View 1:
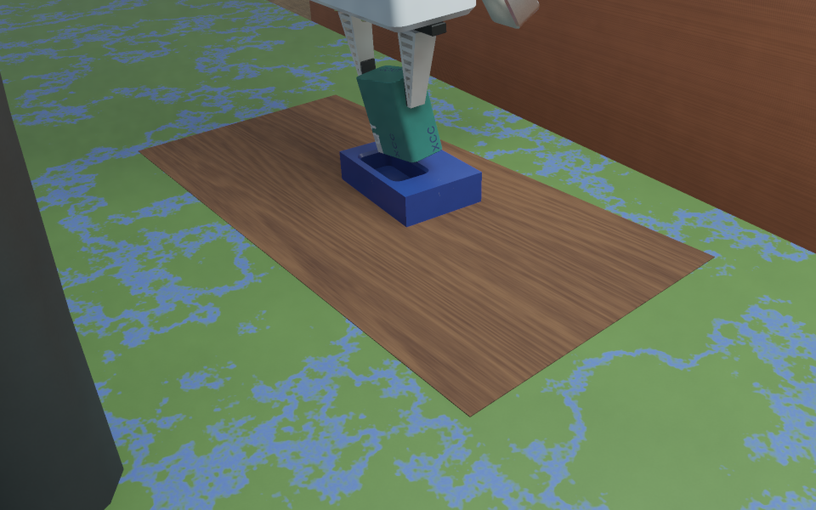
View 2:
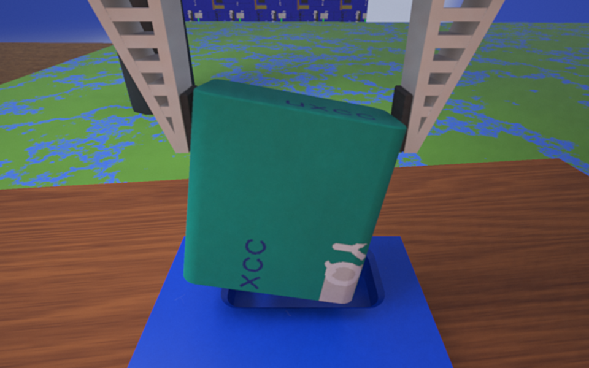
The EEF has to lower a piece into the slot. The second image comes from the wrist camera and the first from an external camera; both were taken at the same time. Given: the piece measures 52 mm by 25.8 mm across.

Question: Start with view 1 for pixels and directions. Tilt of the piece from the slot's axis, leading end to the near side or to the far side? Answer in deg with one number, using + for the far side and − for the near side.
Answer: -4
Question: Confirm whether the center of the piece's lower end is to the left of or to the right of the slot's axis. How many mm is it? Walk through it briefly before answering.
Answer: Leading end at (409, 150), slot at (392, 163)
Gap along the axis ≈ 11.4 mm
Pushed straight in, it lands at (409, 165)
Its miss has a component of 17.5 px right
Scale that way ≈ 1.42 px/mm
Offset = 17.5 / 1.42 = 12.3 mm
Answer: right, 12.3 mm
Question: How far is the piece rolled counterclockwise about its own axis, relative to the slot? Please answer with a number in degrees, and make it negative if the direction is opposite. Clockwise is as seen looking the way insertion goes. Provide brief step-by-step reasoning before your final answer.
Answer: Across its leading end, its midline runs from (394, 157) to (423, 143)
Matched to the slot, that would run from (394, 157) to (423, 143)
So it's rolled about 0°
Answer: 0
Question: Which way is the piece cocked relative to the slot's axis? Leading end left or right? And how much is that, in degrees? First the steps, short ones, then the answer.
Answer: Leading end at (409, 150)
50 mm back along its center line: (390, 80)
If it were straight, that would be at (406, 79)
The difference has a component of 16.8 px left
At about 1.52 px/mm, that's 16.8 / 1.52 = 11.1 mm
Its back end leans asin(11.1 / 50) = 13° that way, so its leading end points right
Answer: right, 13 degrees
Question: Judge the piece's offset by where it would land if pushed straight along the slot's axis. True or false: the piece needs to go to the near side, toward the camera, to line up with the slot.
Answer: False
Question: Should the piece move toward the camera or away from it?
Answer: away
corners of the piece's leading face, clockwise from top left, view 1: (376, 151), (405, 138), (444, 148), (413, 163)
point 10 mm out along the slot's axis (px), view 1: (391, 150)
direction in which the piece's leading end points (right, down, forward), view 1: [0.26, 0.85, 0.45]
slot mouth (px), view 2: (302, 273)
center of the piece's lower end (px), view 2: (271, 267)
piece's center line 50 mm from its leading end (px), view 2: (299, 118)
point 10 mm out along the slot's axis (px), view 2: (302, 253)
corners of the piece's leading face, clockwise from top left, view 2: (202, 235), (341, 255), (353, 305), (181, 282)
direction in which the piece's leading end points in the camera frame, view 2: [-0.18, 0.90, 0.39]
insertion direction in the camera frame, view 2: [0.00, 0.85, 0.53]
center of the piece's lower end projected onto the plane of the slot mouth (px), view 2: (272, 290)
